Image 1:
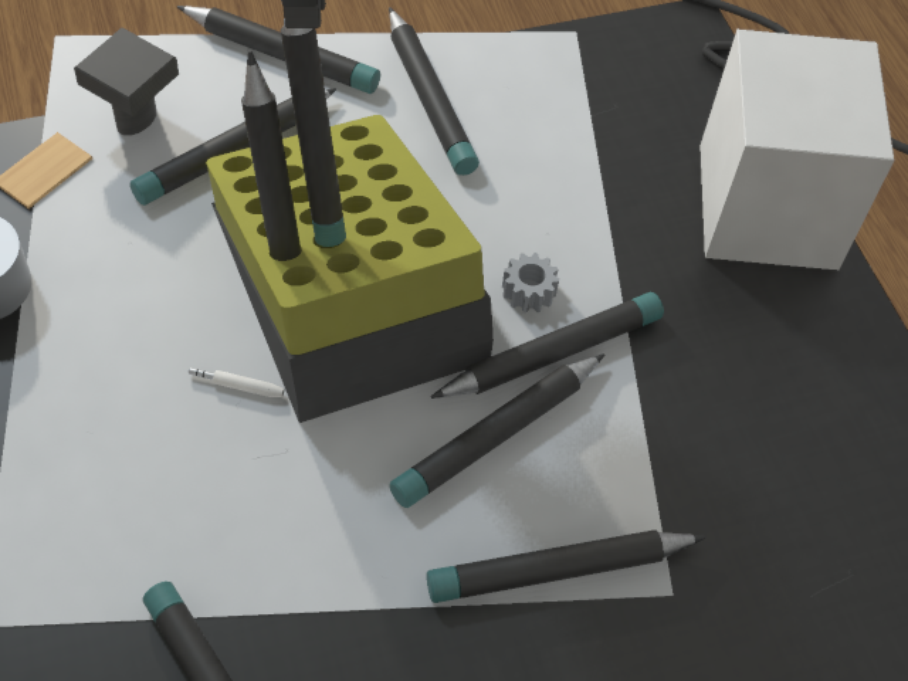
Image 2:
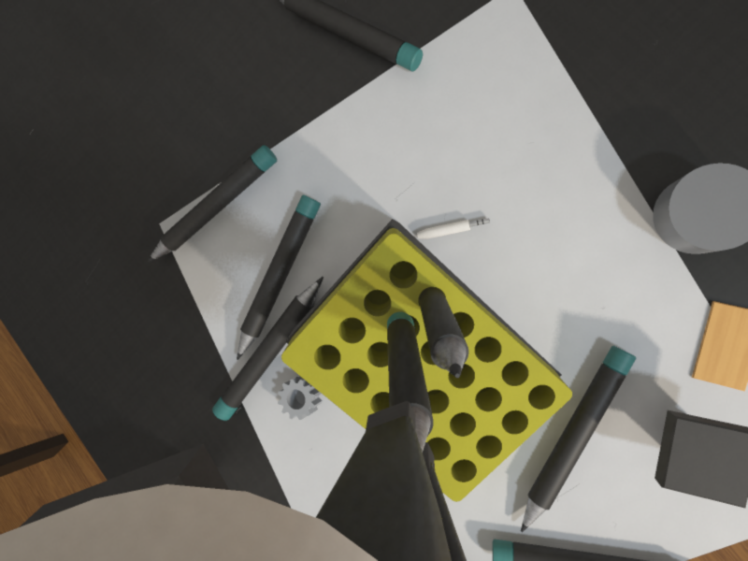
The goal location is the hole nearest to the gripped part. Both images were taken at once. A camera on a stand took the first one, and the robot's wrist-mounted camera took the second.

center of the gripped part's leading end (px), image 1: [330, 239]
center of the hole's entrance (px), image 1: [328, 238]
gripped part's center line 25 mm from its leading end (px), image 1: [324, 196]
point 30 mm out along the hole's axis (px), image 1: [321, 188]
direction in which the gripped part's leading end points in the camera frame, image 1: [0.07, 0.78, 0.62]
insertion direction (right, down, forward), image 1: [0.06, 0.77, 0.64]
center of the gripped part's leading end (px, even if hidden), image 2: [400, 324]
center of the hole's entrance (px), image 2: [406, 327]
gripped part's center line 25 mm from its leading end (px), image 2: [401, 338]
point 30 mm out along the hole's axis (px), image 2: [407, 345]
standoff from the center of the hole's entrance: 2.8 mm
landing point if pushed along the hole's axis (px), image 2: [400, 322]
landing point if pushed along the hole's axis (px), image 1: [331, 243]
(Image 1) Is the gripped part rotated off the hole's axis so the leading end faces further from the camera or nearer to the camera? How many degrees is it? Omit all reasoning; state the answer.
1° nearer
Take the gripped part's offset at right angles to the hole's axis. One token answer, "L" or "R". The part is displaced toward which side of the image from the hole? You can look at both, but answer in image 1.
R
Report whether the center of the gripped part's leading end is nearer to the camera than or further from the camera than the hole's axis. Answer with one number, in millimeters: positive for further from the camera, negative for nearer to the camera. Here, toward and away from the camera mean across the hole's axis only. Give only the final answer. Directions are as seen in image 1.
-4.6
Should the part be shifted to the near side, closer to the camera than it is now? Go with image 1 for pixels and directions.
No
